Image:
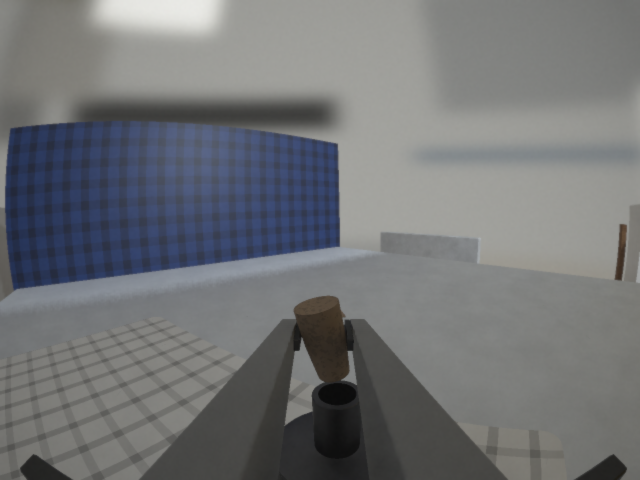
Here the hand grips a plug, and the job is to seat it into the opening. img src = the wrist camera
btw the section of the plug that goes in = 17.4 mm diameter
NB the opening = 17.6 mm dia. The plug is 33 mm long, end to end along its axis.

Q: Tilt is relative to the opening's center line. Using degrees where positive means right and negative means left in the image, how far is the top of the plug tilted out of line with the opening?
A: -12°
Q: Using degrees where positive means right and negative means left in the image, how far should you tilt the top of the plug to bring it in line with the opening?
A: 12°
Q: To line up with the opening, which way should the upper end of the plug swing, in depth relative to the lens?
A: Away from the lens
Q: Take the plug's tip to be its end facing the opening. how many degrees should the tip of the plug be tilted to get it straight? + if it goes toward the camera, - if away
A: +2°
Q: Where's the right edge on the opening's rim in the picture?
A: (356, 393)
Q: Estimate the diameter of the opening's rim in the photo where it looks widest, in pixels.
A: 39 px
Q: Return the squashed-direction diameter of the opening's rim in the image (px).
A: 22 px
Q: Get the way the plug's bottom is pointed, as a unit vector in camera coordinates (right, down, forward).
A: [0.23, 0.96, 0.15]
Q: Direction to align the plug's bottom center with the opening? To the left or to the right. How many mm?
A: right, 1.5 mm
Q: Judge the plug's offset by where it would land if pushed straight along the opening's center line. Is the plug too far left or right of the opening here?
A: left
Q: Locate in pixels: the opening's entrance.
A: (337, 393)
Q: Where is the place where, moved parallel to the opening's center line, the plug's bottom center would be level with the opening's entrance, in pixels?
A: (334, 394)
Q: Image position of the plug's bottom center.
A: (333, 372)
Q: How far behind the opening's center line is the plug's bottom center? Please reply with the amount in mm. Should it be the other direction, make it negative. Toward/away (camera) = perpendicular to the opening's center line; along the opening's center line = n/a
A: -0.3
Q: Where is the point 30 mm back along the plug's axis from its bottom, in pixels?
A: (317, 312)
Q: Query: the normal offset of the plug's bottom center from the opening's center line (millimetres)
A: 1.5 mm
